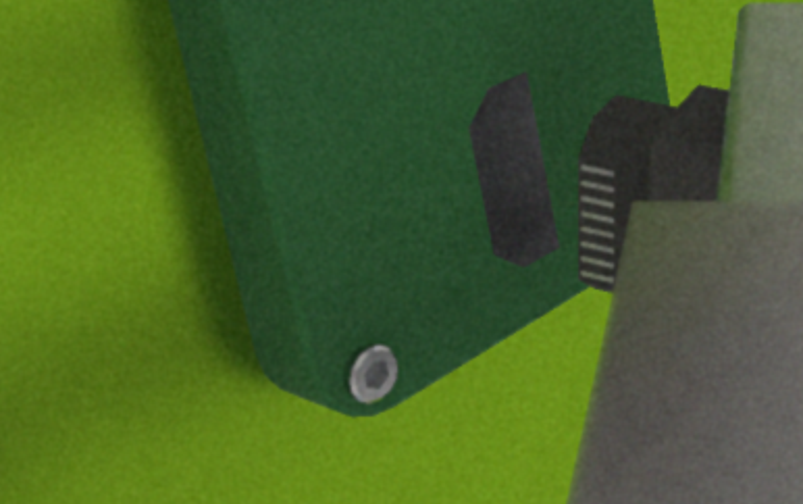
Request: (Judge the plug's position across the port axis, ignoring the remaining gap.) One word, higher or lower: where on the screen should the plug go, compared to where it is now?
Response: higher

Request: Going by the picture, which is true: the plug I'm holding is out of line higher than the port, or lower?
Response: lower

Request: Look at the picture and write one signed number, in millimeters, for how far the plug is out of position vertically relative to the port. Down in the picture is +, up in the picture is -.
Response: +1 mm

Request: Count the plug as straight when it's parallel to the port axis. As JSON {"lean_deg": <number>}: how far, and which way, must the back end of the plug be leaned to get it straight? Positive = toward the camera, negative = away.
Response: {"lean_deg": 22.6}

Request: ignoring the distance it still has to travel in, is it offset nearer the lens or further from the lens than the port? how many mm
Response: further from the lens, 2 mm

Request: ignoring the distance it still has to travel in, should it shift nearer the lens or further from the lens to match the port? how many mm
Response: nearer the lens, 2 mm

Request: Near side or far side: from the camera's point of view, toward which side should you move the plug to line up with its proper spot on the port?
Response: Near side
